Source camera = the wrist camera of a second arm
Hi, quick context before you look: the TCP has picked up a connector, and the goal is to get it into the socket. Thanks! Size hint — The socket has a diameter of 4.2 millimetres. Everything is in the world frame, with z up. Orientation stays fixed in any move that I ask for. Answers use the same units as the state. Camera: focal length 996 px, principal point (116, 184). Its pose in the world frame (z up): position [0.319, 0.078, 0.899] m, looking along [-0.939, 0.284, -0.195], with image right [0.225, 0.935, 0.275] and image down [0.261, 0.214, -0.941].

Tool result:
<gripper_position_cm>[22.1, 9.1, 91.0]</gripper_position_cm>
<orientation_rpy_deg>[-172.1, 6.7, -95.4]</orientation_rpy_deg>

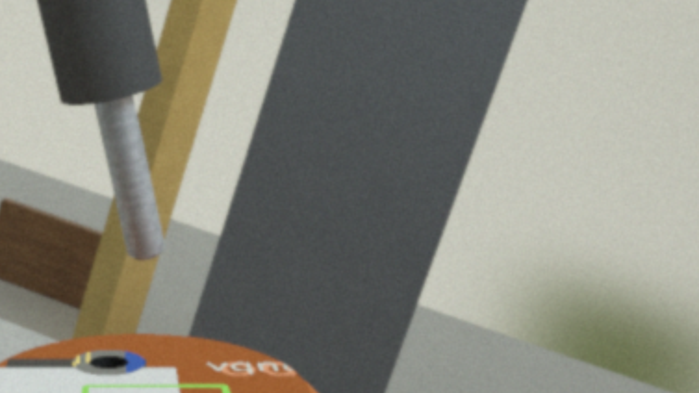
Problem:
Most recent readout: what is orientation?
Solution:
[-172.1, 6.7, -95.4]
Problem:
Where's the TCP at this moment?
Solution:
[22.1, 9.1, 91.0]
